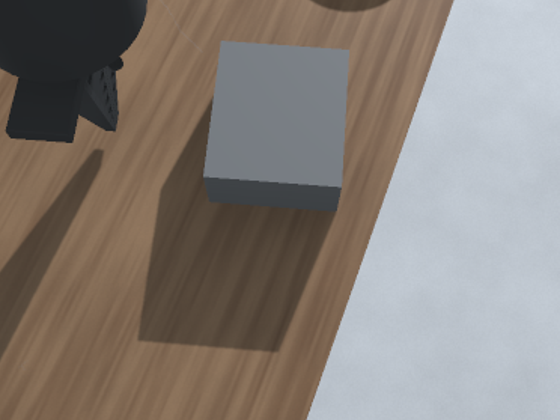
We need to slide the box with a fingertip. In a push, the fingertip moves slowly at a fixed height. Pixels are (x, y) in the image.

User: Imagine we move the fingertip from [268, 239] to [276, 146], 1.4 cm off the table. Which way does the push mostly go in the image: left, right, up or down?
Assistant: up

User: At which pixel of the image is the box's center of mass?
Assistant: [278, 126]

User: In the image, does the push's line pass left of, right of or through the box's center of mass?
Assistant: Through it

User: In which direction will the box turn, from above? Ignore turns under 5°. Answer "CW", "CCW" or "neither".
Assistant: neither
